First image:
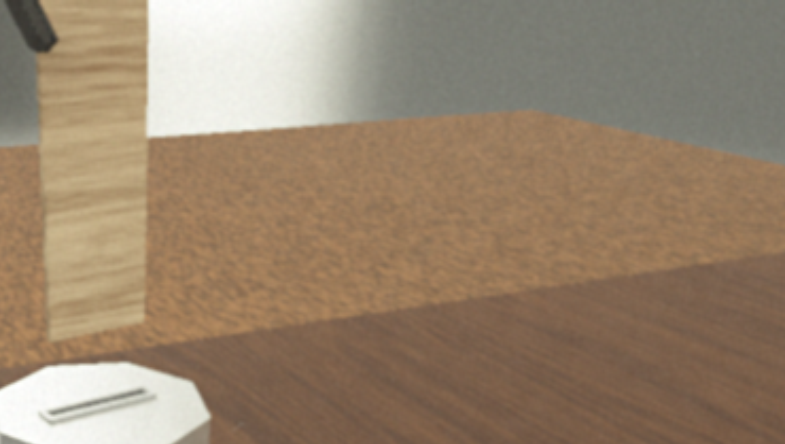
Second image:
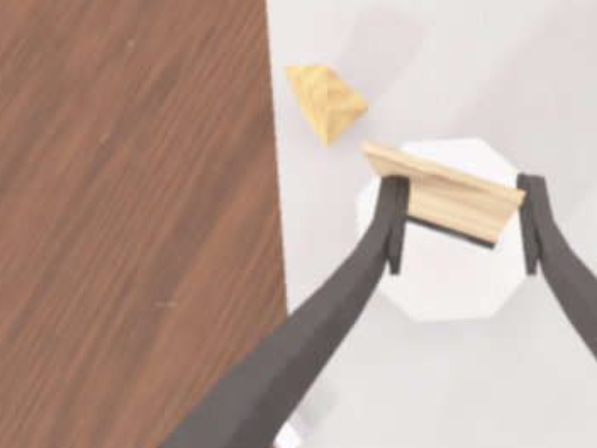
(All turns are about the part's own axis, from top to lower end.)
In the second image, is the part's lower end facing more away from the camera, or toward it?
Away
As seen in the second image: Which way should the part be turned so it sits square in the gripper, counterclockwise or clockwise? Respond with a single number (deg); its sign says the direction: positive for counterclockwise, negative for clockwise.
19
